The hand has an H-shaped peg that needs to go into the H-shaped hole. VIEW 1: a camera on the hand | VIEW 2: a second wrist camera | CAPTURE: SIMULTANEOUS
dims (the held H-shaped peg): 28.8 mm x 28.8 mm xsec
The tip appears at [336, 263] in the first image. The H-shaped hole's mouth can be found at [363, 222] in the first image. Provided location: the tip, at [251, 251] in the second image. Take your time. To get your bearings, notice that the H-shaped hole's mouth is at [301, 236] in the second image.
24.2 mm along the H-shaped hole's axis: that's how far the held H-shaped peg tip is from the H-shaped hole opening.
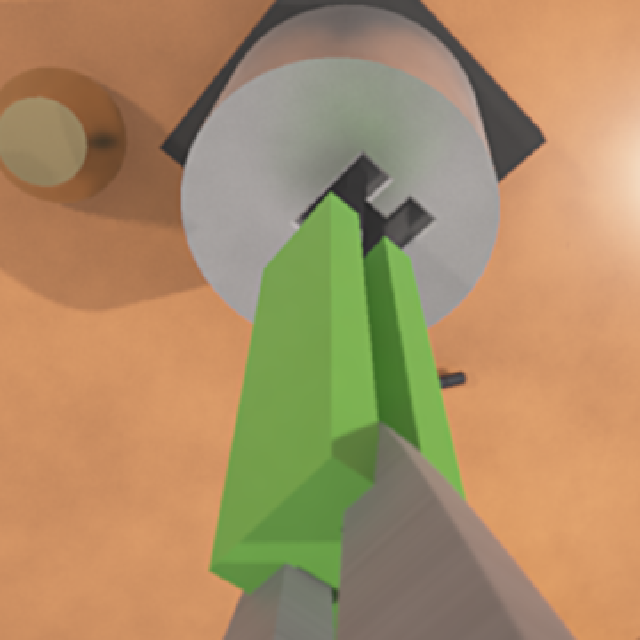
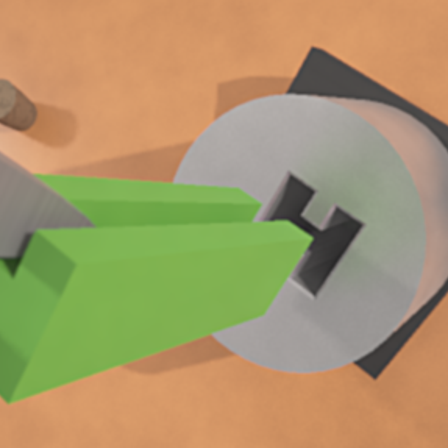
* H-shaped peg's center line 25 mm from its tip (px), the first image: [337, 304]
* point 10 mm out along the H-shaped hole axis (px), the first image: [362, 238]
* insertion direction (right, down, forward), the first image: [0.06, -0.59, 0.80]
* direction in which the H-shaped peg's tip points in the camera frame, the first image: [-0.01, -0.51, 0.86]
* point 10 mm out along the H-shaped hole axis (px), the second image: [289, 240]
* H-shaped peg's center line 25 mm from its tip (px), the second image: [214, 256]
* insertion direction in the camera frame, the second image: [0.55, -0.20, 0.81]
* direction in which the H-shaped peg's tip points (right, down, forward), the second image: [0.50, -0.10, 0.86]
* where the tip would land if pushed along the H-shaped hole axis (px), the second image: [283, 240]
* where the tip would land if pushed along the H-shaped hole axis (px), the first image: [341, 223]
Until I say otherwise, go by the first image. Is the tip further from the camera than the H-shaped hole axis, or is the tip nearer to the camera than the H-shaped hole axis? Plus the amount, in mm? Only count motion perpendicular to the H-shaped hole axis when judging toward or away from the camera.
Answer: 1.1 mm further
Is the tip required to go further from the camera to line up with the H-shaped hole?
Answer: no
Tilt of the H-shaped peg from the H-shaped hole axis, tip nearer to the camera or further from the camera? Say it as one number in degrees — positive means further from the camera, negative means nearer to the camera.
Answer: 6
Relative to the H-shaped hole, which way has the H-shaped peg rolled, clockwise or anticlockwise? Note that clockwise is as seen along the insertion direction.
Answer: anticlockwise
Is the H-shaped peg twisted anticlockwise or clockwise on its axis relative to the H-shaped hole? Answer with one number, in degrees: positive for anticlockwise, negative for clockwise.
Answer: 2
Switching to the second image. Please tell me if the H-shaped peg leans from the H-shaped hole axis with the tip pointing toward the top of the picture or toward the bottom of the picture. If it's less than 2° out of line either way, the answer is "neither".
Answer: down
